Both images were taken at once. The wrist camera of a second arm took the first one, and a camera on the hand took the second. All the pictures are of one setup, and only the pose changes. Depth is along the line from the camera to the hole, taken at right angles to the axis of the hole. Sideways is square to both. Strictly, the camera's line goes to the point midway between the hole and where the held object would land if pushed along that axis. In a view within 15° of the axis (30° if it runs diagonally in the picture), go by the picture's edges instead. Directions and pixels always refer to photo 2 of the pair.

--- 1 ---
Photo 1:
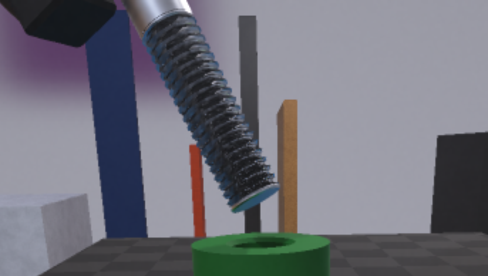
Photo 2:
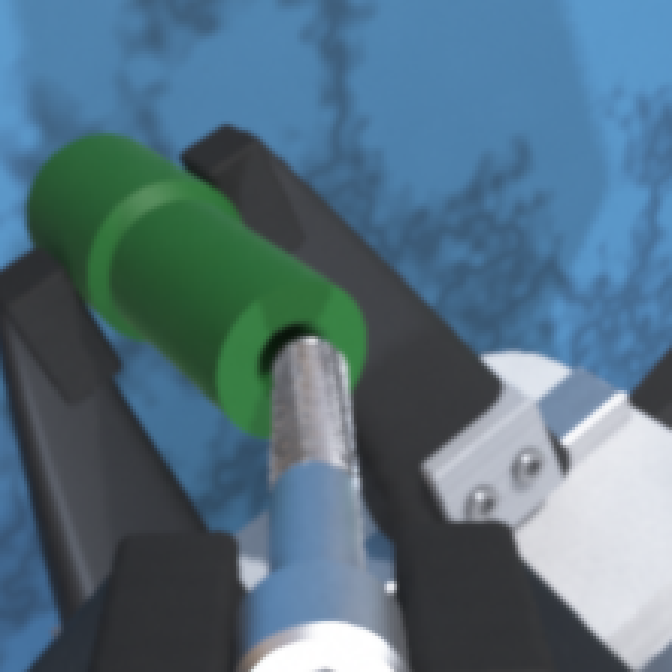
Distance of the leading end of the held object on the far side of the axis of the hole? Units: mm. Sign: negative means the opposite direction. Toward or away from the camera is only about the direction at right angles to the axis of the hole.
-1.5
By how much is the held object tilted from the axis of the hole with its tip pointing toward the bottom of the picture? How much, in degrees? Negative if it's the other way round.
-20
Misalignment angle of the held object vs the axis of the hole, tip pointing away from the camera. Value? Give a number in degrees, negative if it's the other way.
22
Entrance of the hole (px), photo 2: [294, 361]
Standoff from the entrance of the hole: 4.1 mm

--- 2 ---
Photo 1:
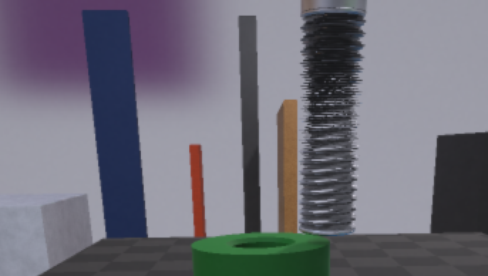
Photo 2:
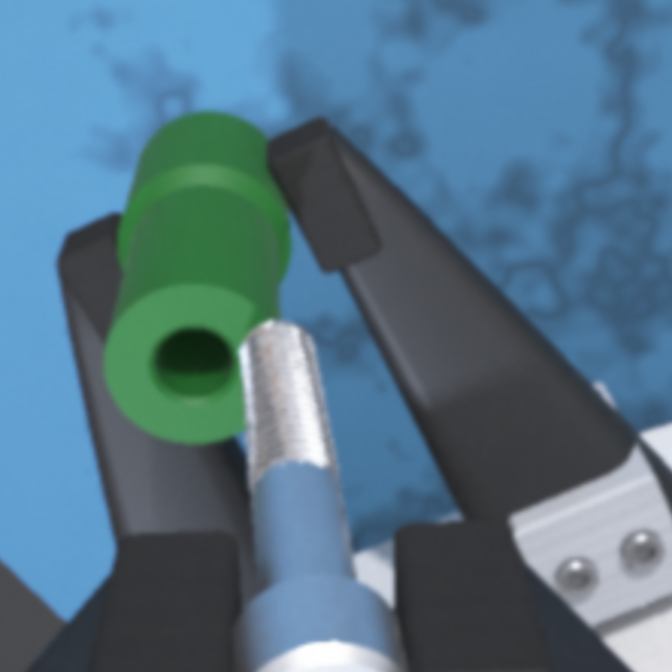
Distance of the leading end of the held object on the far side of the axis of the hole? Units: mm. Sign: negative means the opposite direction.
-1.9
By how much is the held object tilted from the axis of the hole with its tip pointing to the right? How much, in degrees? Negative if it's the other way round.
-2
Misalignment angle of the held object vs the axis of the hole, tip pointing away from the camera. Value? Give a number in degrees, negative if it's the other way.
-2
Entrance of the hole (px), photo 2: [194, 365]
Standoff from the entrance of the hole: 1.2 mm

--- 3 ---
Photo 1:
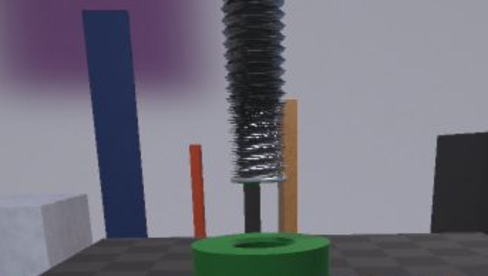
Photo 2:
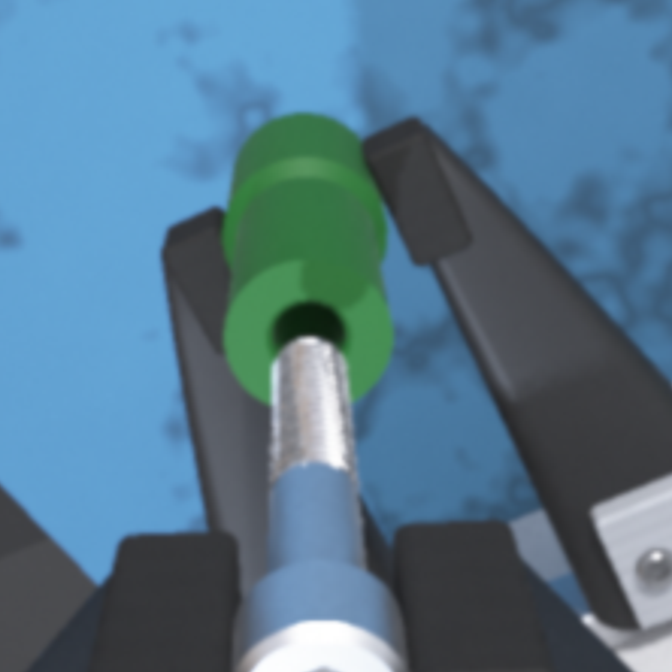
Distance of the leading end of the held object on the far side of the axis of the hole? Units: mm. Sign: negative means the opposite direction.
0.0
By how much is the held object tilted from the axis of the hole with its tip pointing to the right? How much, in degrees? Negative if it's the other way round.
0
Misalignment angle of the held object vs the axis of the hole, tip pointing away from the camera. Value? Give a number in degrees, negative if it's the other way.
0
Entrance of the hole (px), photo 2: [309, 338]
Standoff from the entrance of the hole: 6.1 mm

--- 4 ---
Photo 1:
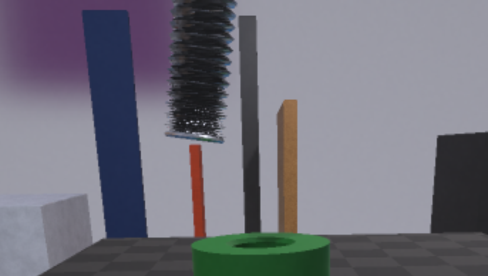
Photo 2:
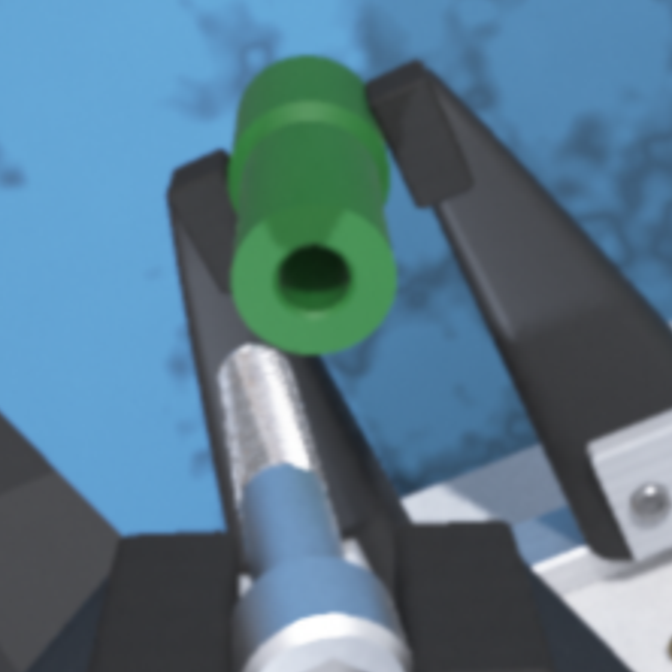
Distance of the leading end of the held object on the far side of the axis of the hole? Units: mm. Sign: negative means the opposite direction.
3.8
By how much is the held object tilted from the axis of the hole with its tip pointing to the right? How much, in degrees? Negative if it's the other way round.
-7
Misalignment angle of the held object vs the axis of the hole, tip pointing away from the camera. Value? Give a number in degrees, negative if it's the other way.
4
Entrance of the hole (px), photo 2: [314, 281]
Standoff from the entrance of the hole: 10.2 mm
